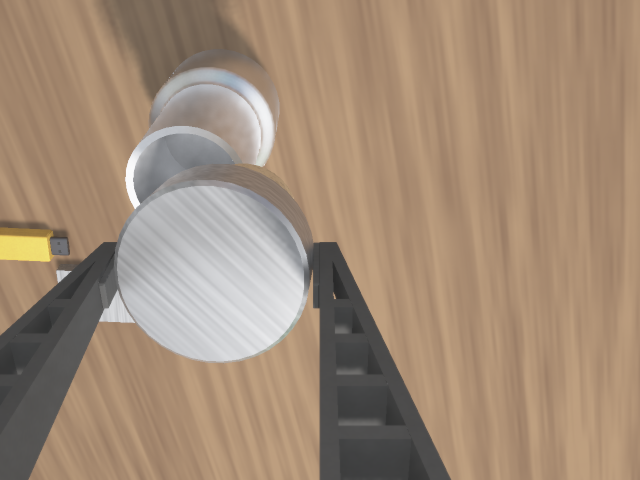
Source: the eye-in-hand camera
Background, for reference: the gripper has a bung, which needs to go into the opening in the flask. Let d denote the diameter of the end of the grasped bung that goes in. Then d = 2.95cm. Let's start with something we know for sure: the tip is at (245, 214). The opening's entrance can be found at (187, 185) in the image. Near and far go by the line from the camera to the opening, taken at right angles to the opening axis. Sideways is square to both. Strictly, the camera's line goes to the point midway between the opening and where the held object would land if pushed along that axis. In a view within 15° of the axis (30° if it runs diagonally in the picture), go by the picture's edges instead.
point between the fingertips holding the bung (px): (220, 253)
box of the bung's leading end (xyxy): [194, 163, 297, 262]
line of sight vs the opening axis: 24.7°
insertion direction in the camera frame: [0.00, -0.45, 0.89]
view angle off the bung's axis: 19.6°
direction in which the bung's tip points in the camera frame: [0.06, -0.33, 0.94]
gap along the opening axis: 11 mm
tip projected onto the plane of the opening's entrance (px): (249, 197)
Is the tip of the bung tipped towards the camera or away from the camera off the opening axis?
away
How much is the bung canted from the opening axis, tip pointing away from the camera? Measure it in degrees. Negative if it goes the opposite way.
+5.9
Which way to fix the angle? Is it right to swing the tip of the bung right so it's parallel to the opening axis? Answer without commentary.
no
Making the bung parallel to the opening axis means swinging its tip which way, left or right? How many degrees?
6.1° left
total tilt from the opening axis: 8.5°
